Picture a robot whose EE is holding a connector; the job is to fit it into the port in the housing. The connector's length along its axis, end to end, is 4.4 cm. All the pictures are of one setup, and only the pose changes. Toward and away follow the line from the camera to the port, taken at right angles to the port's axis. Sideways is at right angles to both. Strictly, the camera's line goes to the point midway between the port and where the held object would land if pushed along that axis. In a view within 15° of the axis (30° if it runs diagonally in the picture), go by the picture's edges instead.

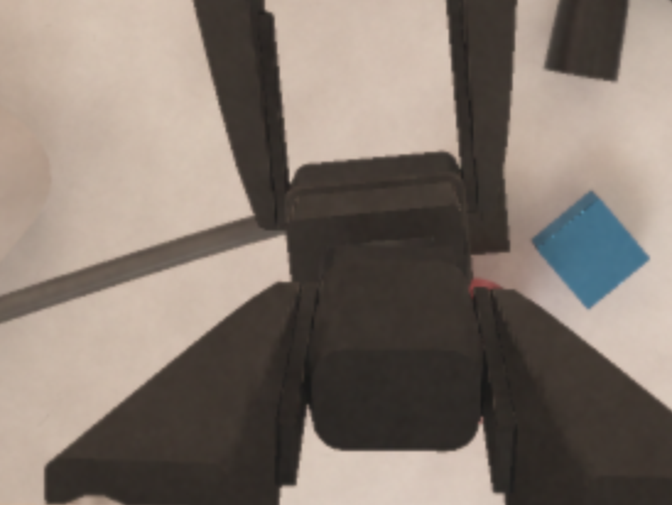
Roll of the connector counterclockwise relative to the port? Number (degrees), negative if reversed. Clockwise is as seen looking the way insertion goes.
-6
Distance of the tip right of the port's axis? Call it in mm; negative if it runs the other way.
2.1
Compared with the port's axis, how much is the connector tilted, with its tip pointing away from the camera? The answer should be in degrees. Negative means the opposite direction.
0
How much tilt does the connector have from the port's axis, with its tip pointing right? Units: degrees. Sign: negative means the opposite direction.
0
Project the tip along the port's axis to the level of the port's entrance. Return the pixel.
[393, 267]
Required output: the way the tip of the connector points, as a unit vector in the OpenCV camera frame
[0.00, -0.15, 0.99]
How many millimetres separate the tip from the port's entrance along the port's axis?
2.7 mm

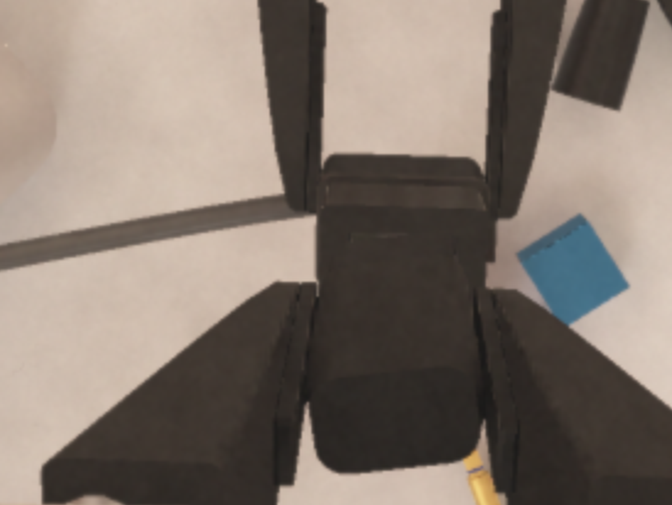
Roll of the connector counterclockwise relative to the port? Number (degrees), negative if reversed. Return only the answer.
9
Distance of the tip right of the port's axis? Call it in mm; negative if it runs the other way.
-1.1
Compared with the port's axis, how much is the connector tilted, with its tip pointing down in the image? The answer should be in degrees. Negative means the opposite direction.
-4
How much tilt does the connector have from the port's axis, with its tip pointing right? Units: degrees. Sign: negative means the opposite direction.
0
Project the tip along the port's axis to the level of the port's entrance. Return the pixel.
[395, 241]
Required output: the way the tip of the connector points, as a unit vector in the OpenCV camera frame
[0.01, -0.23, 0.97]
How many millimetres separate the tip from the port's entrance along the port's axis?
Hard to tell when looking along the axis: roughly 0 to 17 mm. A look from the side would settle it.

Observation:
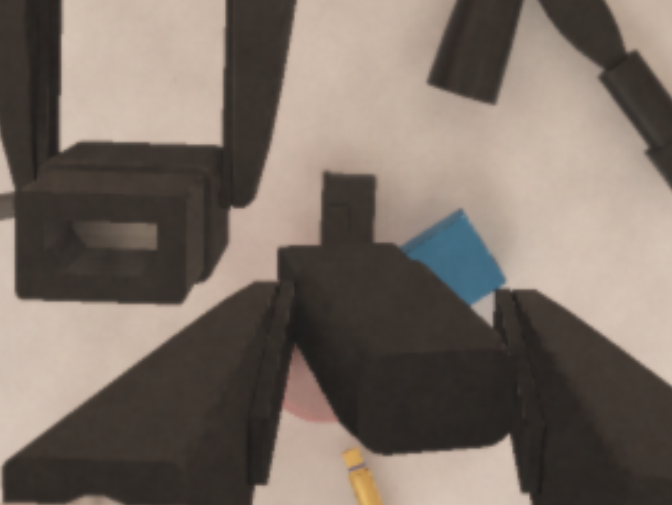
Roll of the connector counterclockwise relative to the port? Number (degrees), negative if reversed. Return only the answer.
0
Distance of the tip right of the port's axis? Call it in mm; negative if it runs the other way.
28.1
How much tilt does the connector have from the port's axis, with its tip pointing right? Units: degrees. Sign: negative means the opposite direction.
-14
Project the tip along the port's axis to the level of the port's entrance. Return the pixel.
[337, 254]
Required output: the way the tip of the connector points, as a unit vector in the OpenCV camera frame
[-0.26, -0.17, 0.95]
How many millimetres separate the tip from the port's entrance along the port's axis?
7.9 mm

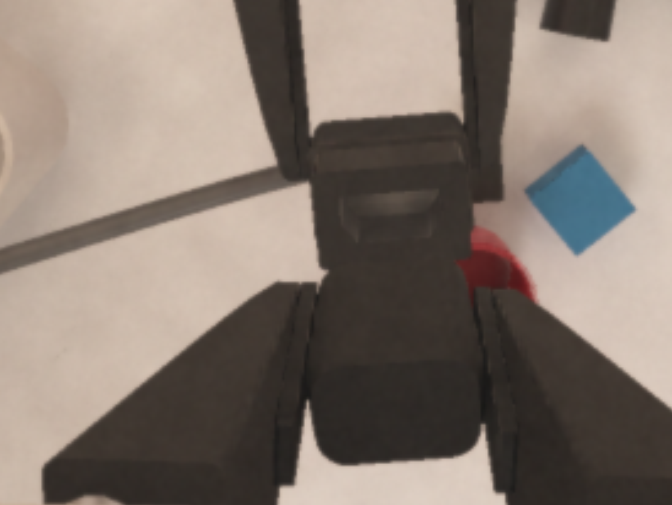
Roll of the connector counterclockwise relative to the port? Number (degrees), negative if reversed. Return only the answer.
0
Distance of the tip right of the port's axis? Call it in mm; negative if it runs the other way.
0.1
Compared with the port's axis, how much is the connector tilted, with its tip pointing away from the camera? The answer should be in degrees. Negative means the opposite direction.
0
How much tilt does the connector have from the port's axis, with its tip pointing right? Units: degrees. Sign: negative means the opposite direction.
0
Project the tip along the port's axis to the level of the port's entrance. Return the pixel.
[392, 216]
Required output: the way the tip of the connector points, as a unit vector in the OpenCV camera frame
[0.00, -0.20, 0.98]
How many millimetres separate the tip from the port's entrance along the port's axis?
24.5 mm

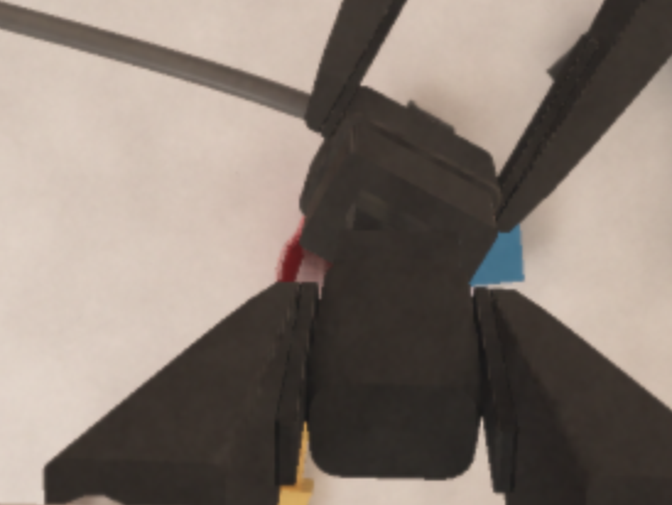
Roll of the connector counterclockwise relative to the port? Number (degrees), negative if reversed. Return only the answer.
28
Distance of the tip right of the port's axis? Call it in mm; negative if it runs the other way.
0.0
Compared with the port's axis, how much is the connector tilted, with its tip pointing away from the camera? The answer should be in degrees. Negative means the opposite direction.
-1
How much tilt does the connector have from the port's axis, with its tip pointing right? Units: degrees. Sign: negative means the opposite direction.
0
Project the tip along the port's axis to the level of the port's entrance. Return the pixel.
[398, 237]
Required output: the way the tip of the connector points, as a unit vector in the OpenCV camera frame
[0.02, -0.27, 0.96]
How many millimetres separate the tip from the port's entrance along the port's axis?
6.8 mm

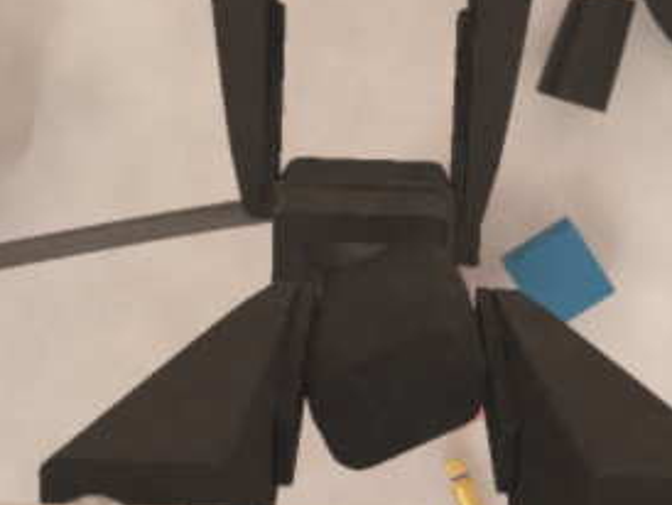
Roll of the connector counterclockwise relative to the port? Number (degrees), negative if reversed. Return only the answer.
28
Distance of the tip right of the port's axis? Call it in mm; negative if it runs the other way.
4.5
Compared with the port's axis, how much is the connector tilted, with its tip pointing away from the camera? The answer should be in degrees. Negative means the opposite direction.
0
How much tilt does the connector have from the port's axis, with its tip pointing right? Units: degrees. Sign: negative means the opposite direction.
0
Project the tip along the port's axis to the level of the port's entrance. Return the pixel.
[393, 264]
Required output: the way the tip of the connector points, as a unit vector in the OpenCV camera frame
[0.00, -0.15, 0.99]
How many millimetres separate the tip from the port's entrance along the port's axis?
4.2 mm

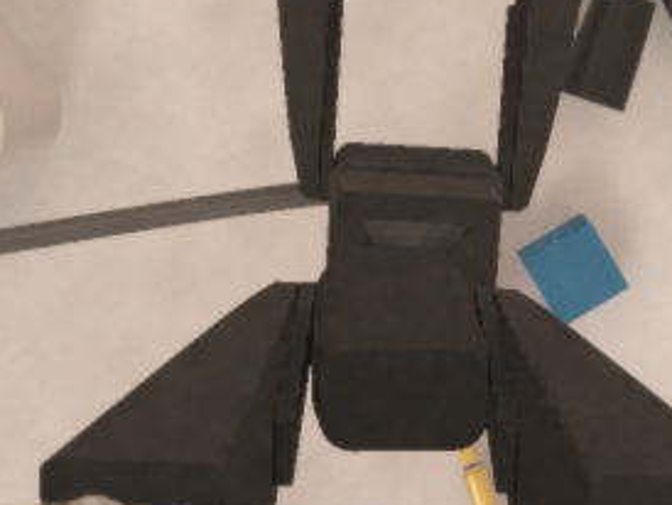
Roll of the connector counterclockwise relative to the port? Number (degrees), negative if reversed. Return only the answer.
3
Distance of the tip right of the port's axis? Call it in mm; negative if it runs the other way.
-4.3
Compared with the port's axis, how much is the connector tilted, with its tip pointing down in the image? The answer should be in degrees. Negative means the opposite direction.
0
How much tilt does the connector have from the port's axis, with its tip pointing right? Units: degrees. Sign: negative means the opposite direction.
-2
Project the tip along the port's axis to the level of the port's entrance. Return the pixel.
[385, 248]
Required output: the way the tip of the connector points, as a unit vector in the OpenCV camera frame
[-0.04, -0.15, 0.99]
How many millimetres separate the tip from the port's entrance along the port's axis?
Hard to tell when looking along the axis: roughly 1 to 19 mm. A look from the side would settle it.

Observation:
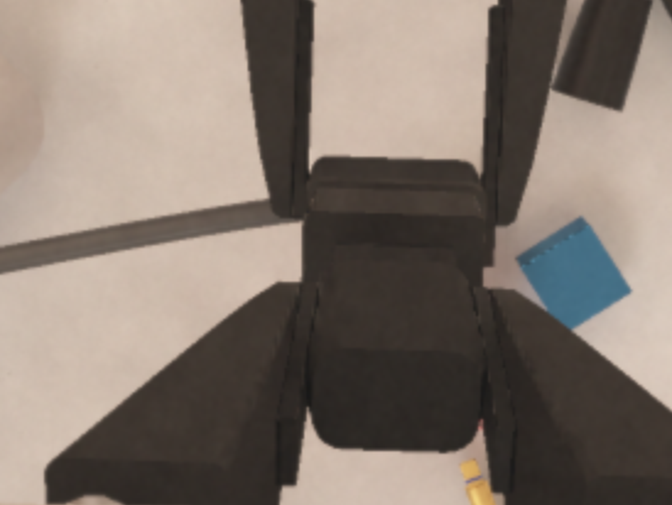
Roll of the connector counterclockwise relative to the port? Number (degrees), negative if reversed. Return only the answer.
0
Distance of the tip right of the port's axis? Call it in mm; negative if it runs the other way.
0.0
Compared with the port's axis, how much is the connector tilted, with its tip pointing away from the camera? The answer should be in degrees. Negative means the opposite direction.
0
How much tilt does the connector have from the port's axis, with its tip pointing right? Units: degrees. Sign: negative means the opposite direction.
0
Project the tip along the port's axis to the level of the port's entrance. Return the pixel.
[393, 270]
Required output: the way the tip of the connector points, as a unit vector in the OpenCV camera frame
[0.00, -0.15, 0.99]
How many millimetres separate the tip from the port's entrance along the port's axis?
1.0 mm
